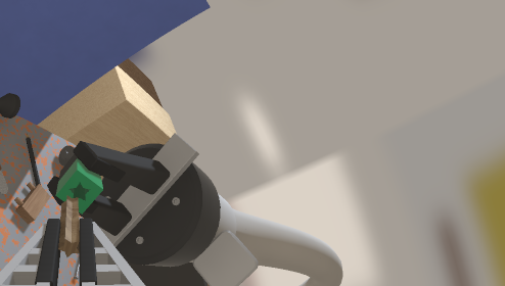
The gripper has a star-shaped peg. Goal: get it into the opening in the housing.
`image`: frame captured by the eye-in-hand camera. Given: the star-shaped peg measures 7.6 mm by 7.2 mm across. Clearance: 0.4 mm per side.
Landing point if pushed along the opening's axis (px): (71, 199)
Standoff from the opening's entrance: 4.0 mm
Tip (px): (70, 203)
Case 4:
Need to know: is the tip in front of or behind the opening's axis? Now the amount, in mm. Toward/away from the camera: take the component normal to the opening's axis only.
3.4 mm behind
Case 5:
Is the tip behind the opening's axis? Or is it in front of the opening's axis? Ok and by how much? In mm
3.4 mm behind
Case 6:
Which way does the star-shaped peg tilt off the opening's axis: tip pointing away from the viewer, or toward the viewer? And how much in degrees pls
1 degree toward
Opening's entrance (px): (79, 192)
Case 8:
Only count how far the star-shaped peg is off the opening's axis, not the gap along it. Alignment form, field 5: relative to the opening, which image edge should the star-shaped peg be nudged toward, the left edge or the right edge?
Right edge
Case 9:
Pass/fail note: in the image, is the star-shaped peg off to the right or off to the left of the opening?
Off to the left
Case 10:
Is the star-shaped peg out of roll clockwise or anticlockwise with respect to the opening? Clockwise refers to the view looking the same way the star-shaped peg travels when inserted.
Anticlockwise
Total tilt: 2 degrees
